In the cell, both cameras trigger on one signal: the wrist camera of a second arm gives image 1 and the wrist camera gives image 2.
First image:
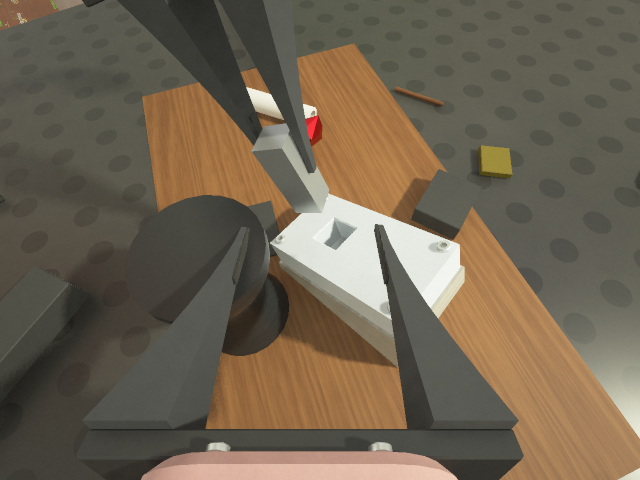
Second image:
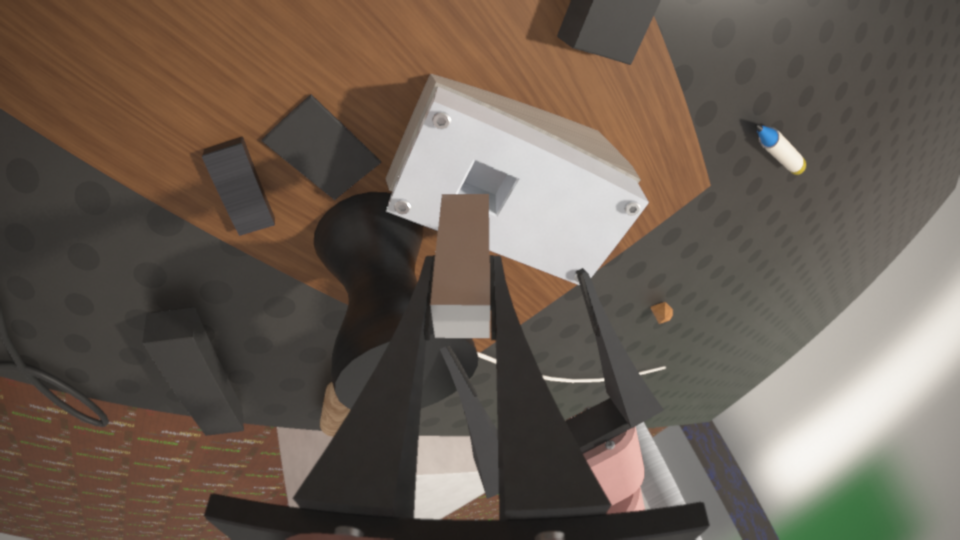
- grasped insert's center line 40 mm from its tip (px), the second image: x=462, y=300
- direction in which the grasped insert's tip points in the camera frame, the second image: [0.01, -0.75, 0.66]
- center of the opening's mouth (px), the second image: x=486, y=189
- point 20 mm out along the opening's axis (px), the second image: x=486, y=215
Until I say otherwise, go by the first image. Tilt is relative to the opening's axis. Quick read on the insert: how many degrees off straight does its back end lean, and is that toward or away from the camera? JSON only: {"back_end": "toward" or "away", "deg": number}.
{"back_end": "toward", "deg": 8}
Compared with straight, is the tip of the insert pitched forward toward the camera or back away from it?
The tip is pitched back away from the camera.
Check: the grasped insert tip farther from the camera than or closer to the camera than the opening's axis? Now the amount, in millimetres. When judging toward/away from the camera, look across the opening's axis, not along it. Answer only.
farther, 7.1 mm
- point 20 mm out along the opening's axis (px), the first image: x=324, y=209
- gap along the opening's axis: 22.9 mm
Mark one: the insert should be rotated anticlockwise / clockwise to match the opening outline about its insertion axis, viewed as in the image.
clockwise
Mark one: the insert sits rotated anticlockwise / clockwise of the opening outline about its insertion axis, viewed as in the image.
anticlockwise
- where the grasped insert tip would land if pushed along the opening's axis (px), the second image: x=467, y=181
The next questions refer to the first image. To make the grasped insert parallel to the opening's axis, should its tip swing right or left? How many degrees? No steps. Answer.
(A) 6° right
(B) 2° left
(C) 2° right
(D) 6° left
D
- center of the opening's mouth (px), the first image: x=334, y=233
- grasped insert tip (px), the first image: x=312, y=201
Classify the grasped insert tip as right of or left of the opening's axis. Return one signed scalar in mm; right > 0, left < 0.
-4.3
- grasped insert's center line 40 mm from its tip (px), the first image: x=280, y=149
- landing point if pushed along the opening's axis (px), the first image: x=324, y=228
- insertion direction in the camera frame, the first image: [0.30, 0.66, 0.69]
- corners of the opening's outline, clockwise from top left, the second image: x=474, y=161, x=517, y=179, x=496, y=215, x=455, y=198
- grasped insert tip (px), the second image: x=465, y=211
